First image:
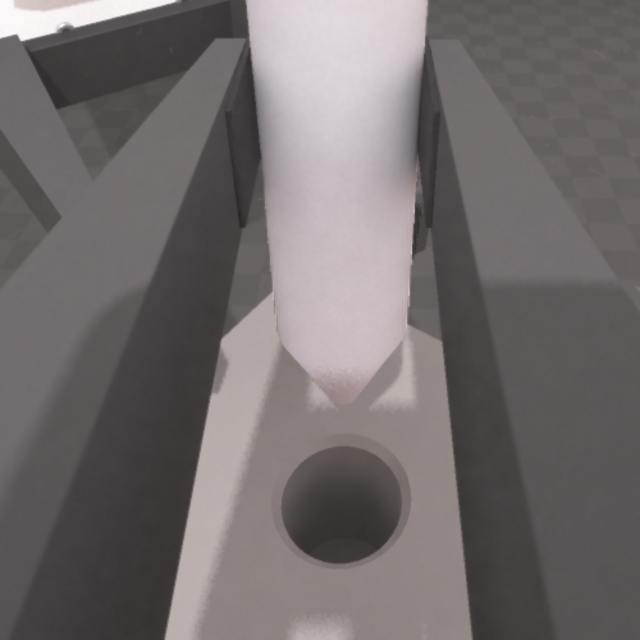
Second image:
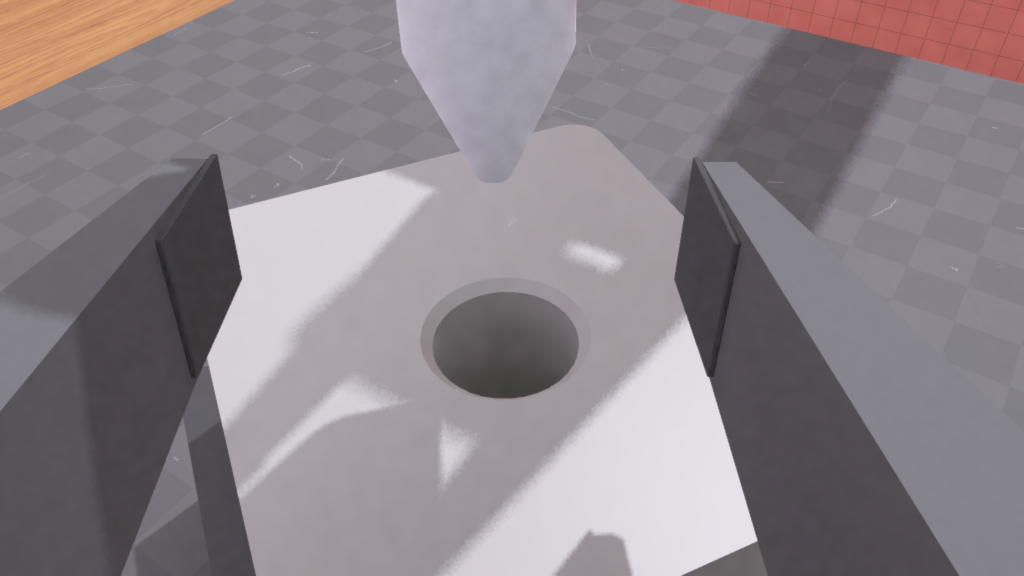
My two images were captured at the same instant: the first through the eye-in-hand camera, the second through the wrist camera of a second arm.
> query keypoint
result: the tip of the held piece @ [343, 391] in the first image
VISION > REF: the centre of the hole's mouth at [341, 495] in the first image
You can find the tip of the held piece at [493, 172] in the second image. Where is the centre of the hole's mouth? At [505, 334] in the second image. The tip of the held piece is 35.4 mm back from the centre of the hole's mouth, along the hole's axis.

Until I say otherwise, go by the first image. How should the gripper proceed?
It's lined up and straight, so push it straight in.
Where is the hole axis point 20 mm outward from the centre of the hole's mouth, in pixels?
[340, 442]
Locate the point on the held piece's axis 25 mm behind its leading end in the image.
[341, 300]
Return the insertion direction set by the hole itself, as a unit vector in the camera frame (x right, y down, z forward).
[-0.02, 0.83, 0.56]
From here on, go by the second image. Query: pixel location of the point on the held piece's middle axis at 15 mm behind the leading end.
[489, 81]
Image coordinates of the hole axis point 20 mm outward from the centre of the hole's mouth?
[502, 249]
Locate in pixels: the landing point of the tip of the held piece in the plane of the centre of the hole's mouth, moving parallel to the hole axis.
[499, 335]
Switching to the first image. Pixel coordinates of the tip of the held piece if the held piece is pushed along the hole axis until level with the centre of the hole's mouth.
[345, 492]
